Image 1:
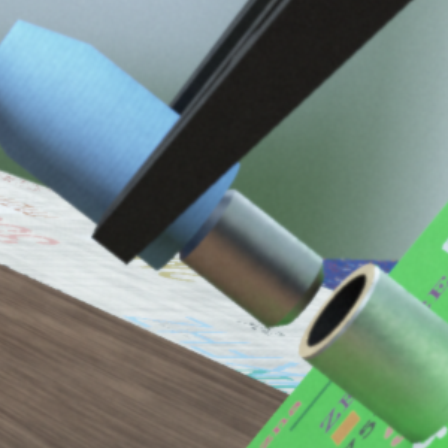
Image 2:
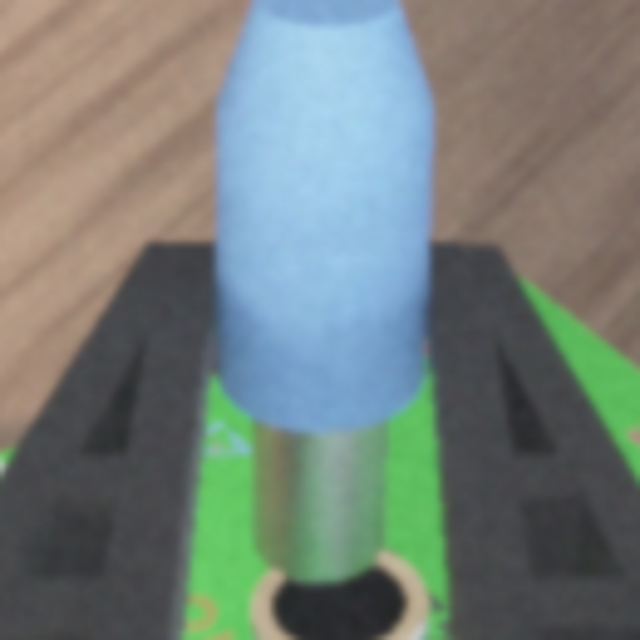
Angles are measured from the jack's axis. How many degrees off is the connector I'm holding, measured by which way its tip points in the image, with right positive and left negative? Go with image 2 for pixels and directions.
-2°

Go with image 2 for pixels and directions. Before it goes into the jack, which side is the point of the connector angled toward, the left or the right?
It's angled toward the left.

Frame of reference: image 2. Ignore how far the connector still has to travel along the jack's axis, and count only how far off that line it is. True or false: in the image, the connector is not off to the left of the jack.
False

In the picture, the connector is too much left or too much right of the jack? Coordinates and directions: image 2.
Too much left

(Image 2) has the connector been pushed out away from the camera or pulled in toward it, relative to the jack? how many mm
pushed out away from the camera, 1 mm

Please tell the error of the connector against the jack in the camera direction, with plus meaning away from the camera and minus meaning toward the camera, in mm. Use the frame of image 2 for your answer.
+1 mm

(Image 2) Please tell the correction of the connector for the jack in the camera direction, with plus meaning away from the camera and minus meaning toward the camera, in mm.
-1 mm
